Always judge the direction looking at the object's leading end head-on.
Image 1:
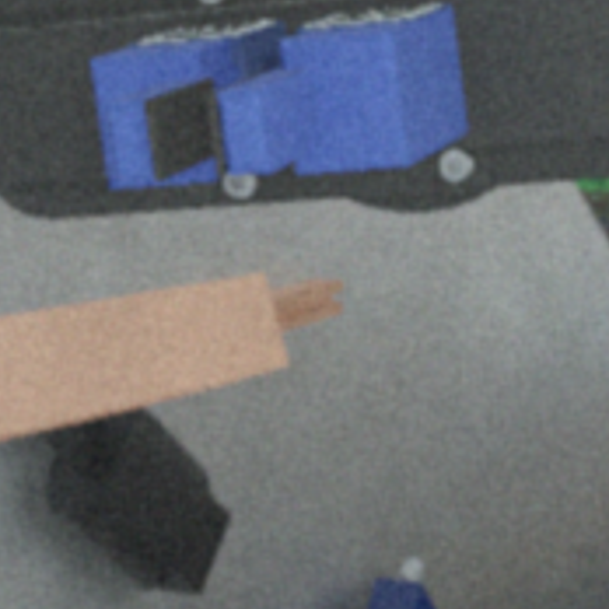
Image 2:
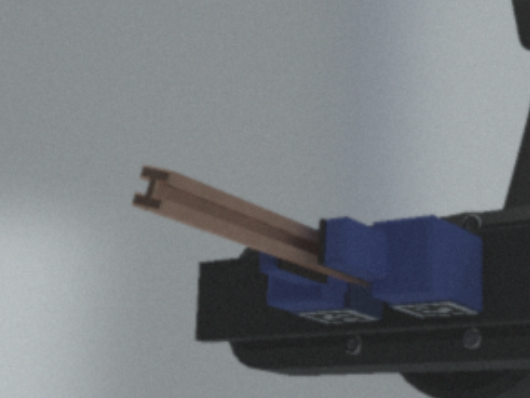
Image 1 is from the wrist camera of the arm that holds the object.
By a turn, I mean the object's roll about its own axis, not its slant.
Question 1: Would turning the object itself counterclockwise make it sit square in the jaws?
yes
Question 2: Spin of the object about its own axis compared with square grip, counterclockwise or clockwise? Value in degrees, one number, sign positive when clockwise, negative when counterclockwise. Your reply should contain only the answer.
17
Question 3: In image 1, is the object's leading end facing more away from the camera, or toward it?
away
